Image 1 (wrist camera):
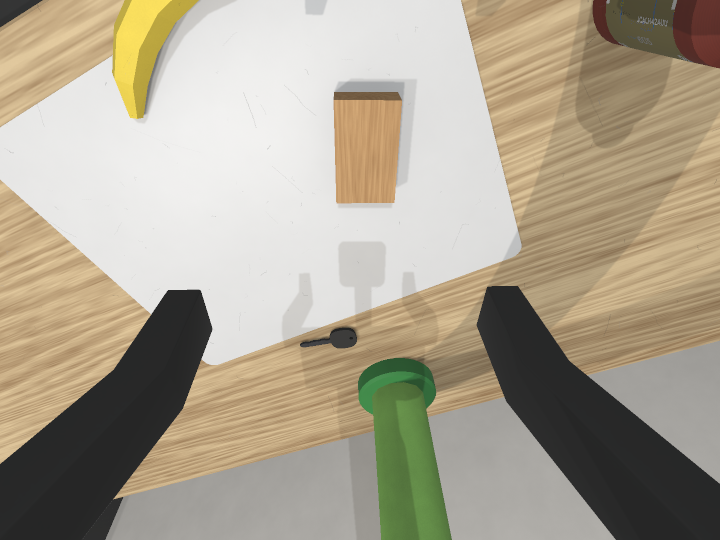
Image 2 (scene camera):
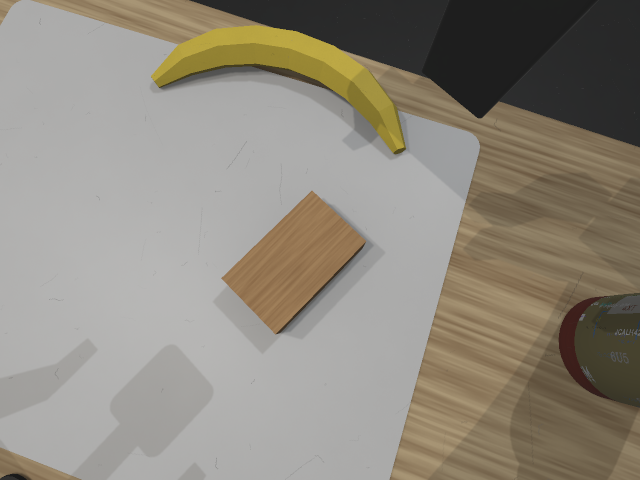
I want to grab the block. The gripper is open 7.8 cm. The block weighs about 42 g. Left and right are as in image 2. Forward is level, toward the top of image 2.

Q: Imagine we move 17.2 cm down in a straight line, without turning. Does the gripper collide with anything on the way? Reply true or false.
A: false
